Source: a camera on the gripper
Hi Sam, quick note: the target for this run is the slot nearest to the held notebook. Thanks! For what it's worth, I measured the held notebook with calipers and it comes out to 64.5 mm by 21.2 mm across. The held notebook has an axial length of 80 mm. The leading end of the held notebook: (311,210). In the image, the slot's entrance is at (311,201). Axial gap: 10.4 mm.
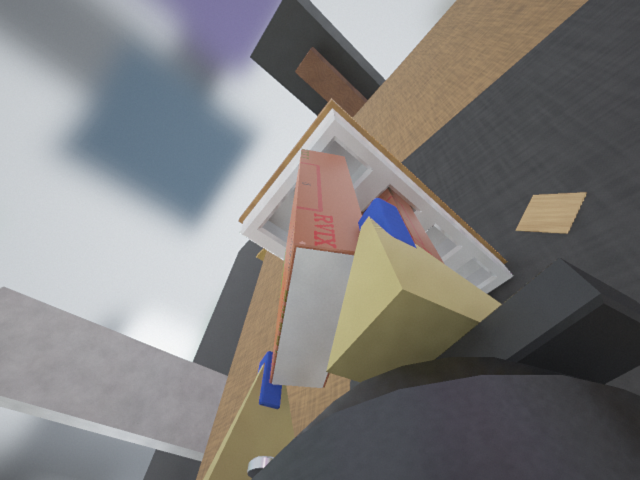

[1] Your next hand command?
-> Twist the held notebook 29° clockwise, as seen from its tail end. Then guide it straight in.

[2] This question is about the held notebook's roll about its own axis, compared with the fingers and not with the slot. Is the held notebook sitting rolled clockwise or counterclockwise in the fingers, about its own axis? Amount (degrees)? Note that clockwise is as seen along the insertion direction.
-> 17° counterclockwise
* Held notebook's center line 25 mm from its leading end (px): (311,235)
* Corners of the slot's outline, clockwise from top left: (334,141), (368,170), (293,249), (261,229)
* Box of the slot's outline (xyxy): [261, 141, 368, 249]
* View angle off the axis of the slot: 26°
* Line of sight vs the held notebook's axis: 28°
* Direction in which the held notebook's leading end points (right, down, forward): [-0.03, -0.56, 0.83]
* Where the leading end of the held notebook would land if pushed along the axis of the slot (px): (311,201)
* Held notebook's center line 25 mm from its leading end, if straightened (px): (311,235)
